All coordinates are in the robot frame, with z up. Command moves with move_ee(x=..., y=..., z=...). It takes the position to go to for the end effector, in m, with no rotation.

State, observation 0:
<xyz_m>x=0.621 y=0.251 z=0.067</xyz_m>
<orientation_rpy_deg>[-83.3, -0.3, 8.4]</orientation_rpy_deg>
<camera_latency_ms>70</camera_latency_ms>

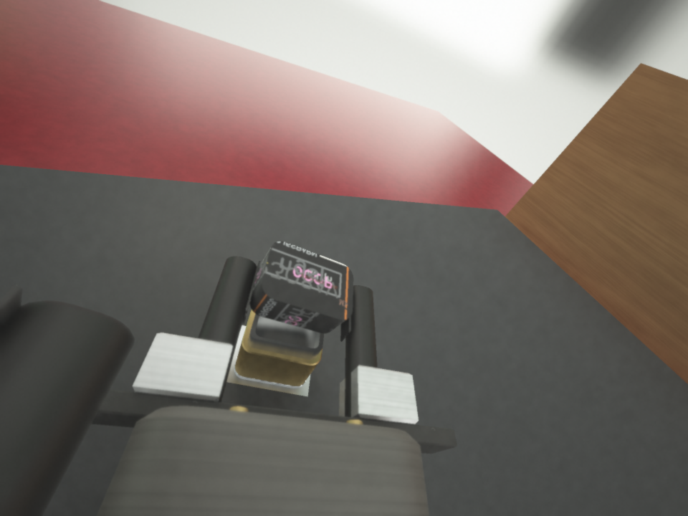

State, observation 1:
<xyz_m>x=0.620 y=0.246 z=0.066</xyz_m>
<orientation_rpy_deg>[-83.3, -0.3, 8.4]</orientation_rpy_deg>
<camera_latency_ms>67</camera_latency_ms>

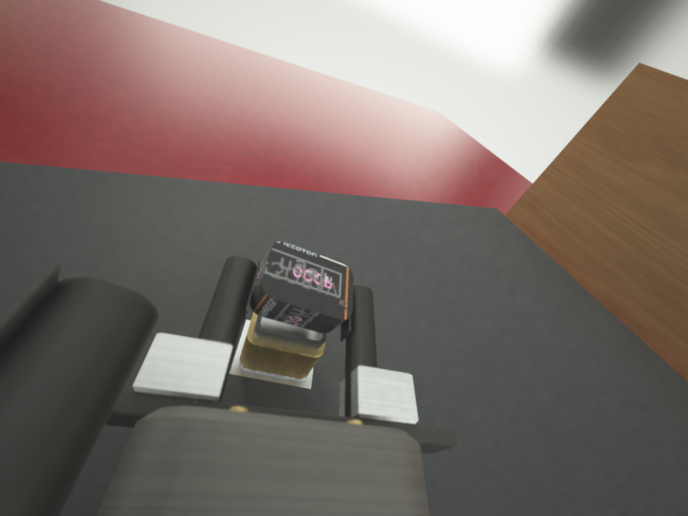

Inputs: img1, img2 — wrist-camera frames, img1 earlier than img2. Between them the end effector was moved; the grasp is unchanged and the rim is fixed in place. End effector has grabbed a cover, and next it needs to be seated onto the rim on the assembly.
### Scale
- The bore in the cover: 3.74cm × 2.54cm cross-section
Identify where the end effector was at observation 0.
x=0.621 y=0.251 z=0.067
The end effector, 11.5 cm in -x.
move_ee(x=0.505, y=0.246, z=0.066)
